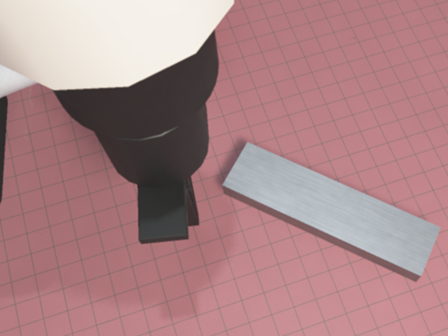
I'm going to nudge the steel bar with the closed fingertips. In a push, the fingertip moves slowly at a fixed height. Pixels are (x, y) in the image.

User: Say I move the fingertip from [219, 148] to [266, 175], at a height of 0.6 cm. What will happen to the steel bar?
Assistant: It slides along with almost no turn.
